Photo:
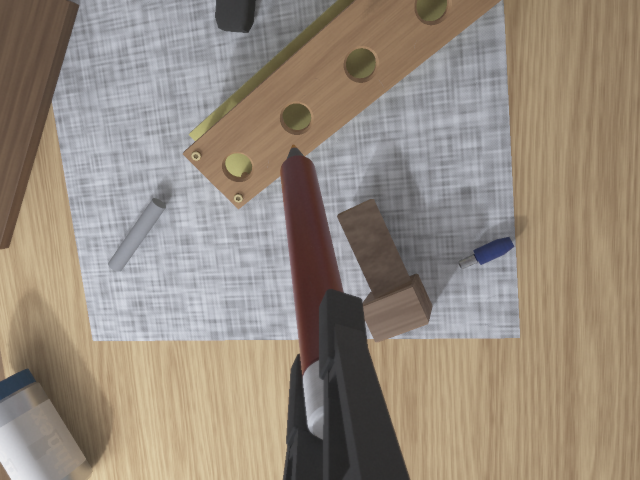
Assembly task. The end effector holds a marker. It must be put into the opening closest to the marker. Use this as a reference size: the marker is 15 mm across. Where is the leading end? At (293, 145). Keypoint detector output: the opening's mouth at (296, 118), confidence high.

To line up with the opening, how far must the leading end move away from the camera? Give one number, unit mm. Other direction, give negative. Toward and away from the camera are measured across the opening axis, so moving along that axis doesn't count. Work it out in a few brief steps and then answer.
Leading end at (293, 145), opening at (296, 118)
Gap along the axis ≈ 42.2 mm
Pushed straight in, it lands at (296, 118)
Its miss has a component of 0.3 px away from the camera
Scale that way ≈ 1.87 px/mm
Offset = 0.3 / 1.87 = 0.2 mm
So: -0.2
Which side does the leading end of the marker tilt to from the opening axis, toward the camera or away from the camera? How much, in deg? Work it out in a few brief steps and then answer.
If it were straight, the marker would be seen about 20° from end-on
It's seen about 25° from end-on
Its rear end leans 25 - 20 = 5° away from the camera, so its leading end points toward the camera
So: Toward, 5°
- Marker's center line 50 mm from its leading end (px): (303, 202)
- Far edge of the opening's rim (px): (295, 132)
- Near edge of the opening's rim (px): (298, 104)
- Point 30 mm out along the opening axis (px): (294, 136)
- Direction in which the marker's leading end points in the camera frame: [-0.12, -0.58, 0.80]
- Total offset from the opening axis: 0.2 mm
